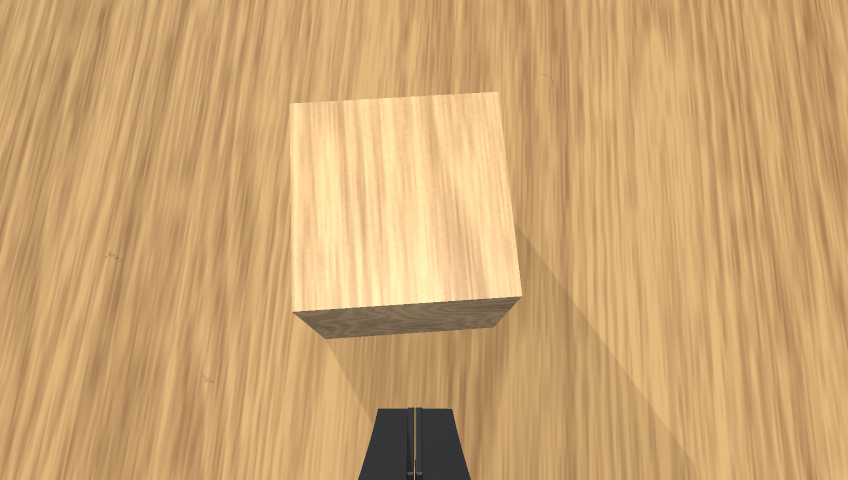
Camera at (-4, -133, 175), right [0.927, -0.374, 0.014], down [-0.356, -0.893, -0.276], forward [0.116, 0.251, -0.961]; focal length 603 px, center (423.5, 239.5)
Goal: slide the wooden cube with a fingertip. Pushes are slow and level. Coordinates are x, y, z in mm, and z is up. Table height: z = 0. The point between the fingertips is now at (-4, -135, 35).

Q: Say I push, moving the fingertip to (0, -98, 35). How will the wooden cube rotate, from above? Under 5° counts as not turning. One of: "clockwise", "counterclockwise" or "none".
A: clockwise
